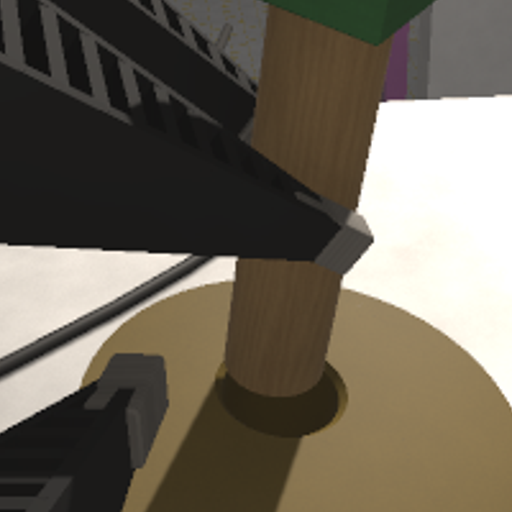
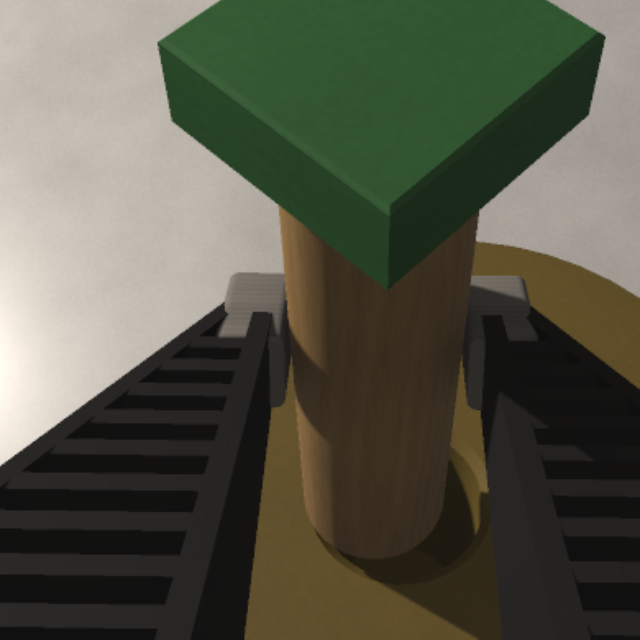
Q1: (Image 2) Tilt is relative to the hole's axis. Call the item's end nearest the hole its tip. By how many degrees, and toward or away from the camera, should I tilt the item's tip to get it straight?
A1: 2 degrees, toward the camera.
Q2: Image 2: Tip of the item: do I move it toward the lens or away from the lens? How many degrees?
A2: Toward the lens, 2°
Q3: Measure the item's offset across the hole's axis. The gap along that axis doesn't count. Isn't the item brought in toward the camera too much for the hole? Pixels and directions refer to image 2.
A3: Yes
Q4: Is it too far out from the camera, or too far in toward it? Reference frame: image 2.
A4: Too far in toward the camera, 1.4 mm.
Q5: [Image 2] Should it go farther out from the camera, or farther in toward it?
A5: Farther out from the camera, 1.4 mm.
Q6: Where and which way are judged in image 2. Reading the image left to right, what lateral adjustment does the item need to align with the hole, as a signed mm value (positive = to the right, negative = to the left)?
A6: +3.8 mm
